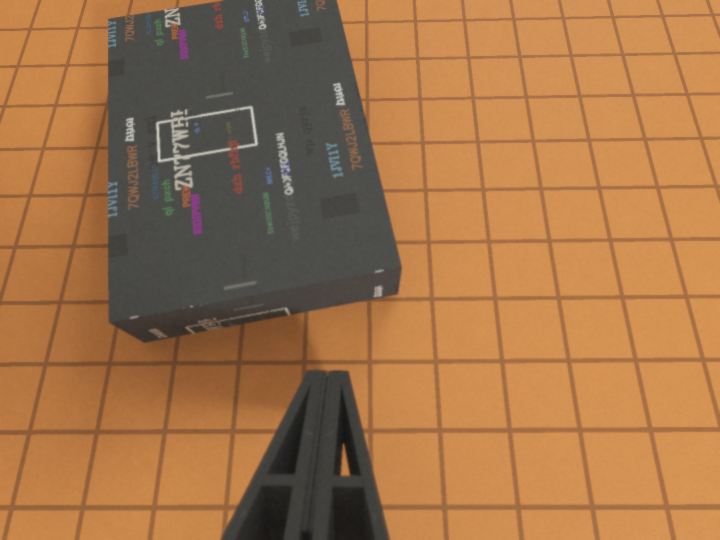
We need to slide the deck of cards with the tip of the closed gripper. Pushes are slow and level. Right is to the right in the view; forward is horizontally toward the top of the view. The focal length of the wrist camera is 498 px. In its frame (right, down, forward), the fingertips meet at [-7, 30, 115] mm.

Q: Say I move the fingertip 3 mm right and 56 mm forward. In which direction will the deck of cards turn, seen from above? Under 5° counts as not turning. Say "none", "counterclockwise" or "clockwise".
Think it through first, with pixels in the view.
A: The push goes from [329, 399] to [344, 187].
In the view, it goes mostly up.
The center of mass is at [245, 149].
The push's line passes right of the center of mass.
Pushing up, right of the center of mass, turns it counterclockwise.
Answer: counterclockwise
